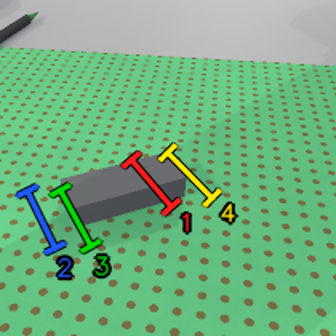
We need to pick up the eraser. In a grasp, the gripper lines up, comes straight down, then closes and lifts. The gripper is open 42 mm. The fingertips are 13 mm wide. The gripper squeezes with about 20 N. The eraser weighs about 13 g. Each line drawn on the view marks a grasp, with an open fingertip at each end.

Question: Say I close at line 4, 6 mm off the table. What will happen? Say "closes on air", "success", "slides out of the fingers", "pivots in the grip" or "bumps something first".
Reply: slides out of the fingers
